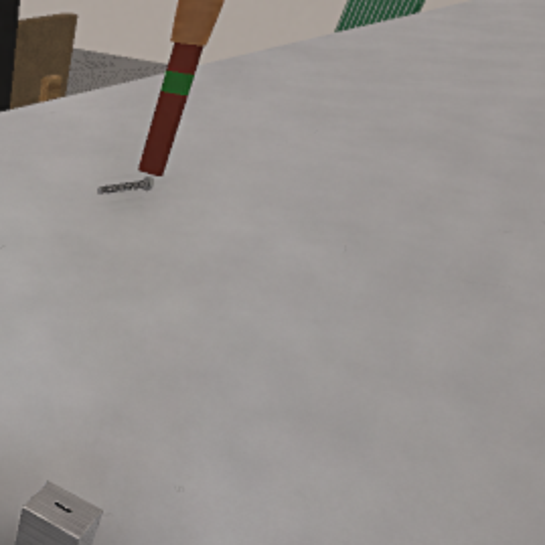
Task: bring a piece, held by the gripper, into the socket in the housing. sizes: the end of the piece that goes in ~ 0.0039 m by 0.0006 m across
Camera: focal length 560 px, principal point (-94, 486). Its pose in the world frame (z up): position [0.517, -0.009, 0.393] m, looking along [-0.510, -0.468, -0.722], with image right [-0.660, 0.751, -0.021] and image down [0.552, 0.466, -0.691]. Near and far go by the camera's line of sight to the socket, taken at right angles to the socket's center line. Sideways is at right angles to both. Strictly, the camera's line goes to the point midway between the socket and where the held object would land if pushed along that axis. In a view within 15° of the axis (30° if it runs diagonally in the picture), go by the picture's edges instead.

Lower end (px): (148, 173)
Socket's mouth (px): (63, 507)
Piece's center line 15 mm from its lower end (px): (191, 30)
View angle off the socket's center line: 43°
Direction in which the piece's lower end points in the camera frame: [-0.04, 0.73, 0.69]
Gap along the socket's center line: 69 mm
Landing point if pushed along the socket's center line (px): (59, 510)
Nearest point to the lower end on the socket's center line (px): (154, 170)
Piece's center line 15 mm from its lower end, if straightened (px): (186, 31)

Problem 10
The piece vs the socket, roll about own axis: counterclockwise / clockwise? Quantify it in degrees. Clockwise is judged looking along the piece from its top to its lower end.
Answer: Can't tell exactly from this view: somewhere between 32° clockwise and 1° clockwise. A closer look or another angle would help.

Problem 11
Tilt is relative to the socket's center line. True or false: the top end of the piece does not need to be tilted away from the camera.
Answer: True

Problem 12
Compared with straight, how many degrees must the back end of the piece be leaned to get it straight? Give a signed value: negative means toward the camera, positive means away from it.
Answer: -4°

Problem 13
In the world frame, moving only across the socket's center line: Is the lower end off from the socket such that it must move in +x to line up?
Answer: No

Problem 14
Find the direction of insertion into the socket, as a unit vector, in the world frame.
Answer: [0.00, 0.00, -1.00]

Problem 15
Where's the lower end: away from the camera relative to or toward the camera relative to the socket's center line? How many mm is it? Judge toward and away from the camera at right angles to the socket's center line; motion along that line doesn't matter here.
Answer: Toward, 1 mm

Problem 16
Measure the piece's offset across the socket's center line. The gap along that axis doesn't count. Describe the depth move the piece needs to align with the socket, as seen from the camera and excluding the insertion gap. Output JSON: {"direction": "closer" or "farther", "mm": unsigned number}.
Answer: {"direction": "farther", "mm": 1}

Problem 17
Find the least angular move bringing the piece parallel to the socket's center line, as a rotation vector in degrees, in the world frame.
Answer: [1, 4, 0]

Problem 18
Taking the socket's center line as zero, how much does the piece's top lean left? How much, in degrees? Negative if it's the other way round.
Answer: -2
